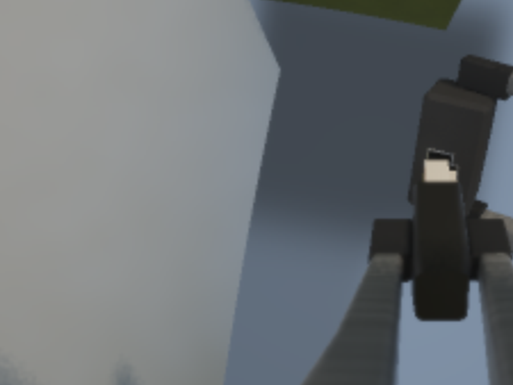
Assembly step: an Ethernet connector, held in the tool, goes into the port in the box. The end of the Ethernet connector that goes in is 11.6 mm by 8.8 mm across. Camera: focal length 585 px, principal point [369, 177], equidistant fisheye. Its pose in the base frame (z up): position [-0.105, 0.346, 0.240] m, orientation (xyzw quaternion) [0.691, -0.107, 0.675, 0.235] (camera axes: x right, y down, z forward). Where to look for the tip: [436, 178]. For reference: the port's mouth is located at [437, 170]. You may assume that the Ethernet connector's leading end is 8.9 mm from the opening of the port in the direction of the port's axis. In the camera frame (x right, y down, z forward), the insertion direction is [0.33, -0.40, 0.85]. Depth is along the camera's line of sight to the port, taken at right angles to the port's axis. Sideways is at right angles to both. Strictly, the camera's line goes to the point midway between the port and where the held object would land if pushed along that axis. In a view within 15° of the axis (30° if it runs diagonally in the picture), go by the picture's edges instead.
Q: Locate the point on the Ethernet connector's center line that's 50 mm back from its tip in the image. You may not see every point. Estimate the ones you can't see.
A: [441, 282]
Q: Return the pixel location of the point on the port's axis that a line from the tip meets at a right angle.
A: [430, 182]
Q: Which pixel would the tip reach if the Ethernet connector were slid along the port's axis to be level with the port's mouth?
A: [443, 166]
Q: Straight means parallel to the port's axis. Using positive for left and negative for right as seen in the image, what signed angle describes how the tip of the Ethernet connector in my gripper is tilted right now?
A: 14°
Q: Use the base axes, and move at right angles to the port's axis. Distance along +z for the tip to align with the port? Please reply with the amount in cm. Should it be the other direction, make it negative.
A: -0.1
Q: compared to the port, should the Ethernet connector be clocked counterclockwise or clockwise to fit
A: clockwise
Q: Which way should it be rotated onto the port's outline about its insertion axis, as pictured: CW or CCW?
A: CW
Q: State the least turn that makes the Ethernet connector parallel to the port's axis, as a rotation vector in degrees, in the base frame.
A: [0, -15, 1]
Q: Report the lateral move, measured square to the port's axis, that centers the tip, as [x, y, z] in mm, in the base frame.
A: [0.4, -1.9, -1.3]
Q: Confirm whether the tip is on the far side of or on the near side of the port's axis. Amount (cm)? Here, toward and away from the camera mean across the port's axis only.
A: Near side, 0.2 cm
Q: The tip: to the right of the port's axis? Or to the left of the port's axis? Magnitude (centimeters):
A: Right, 0.1 cm
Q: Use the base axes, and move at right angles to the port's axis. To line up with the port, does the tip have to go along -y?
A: Yes
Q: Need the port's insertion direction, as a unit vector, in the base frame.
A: [0.96, 0.00, 0.27]
